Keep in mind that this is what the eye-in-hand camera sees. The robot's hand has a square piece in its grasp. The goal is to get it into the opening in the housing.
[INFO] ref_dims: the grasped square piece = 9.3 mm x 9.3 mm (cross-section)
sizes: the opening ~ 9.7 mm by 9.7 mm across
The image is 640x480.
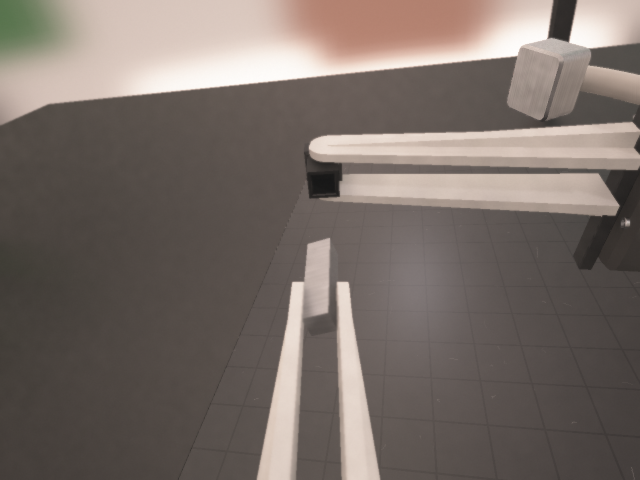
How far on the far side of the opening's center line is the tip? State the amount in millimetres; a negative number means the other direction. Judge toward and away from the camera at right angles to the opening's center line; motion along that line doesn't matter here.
12.5
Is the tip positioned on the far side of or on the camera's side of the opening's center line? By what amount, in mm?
12.5 mm to the far side
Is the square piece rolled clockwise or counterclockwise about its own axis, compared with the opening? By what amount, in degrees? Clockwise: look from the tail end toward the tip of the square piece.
17 degrees counterclockwise
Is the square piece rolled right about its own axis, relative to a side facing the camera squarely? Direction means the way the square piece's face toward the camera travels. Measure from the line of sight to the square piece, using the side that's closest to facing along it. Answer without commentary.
no
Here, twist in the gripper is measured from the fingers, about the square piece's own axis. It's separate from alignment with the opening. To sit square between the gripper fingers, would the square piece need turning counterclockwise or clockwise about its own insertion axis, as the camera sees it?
Clockwise
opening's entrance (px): x=323, y=185
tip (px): x=323, y=249
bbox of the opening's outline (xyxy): [311, 174, 335, 195]
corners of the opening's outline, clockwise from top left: x=311, y=175, x=334, y=174, x=335, y=193, x=313, y=195
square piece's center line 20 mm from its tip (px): x=321, y=285
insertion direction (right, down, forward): [0.01, -0.65, 0.76]
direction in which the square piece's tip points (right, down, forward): [0.04, -0.63, 0.78]
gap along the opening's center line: 27.0 mm
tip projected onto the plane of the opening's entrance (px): x=323, y=208
